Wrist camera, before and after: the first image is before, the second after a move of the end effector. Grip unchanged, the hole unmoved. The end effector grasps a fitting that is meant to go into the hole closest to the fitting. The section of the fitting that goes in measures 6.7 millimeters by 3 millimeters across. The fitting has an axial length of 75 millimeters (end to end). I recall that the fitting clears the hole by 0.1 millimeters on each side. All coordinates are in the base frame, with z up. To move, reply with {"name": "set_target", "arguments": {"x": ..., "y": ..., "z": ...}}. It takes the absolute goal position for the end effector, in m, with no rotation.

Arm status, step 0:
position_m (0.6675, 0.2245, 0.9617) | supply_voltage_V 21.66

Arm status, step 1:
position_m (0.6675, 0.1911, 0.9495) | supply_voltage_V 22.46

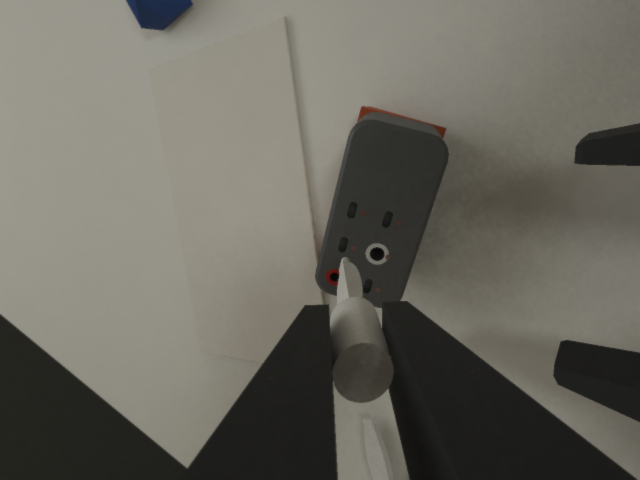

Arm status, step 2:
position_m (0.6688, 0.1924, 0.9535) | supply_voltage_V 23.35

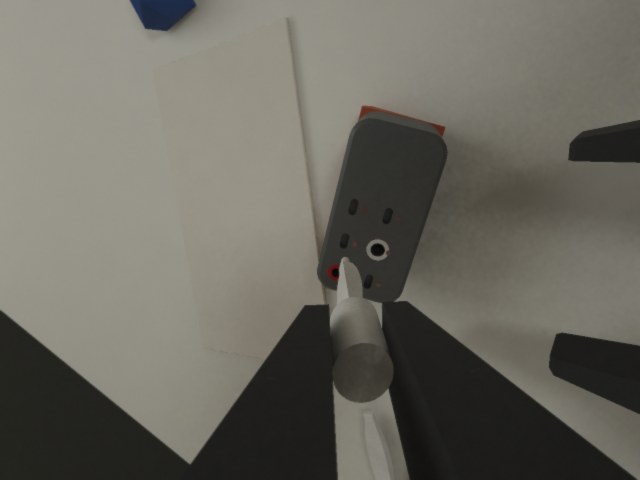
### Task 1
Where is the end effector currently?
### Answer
(0.6688, 0.1924, 0.9535)
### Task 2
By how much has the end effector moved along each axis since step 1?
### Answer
(0.0013, 0.0013, 0.0040)
